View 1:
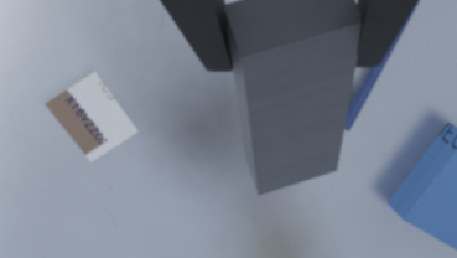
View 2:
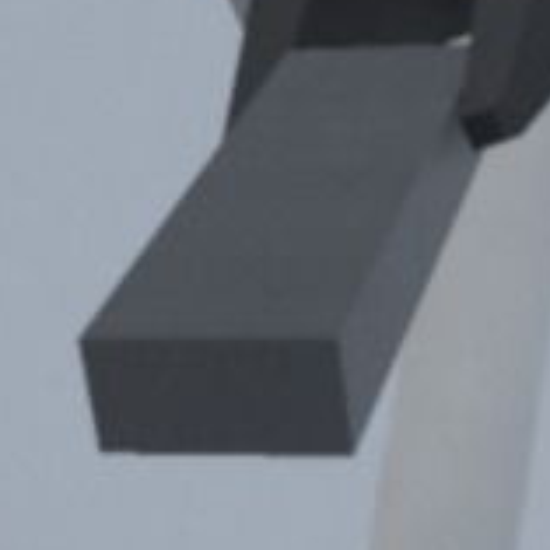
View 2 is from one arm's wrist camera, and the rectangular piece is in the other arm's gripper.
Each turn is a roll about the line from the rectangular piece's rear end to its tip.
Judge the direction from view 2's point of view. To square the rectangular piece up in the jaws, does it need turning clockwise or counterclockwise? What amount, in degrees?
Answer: 17 degrees counterclockwise
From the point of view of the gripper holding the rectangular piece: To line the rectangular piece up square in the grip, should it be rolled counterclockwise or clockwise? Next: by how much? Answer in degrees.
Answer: 17 degrees clockwise
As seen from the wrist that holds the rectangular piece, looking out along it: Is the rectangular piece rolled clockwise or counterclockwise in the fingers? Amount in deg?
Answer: 17 degrees counterclockwise
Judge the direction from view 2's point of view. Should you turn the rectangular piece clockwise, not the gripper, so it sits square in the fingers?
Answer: No
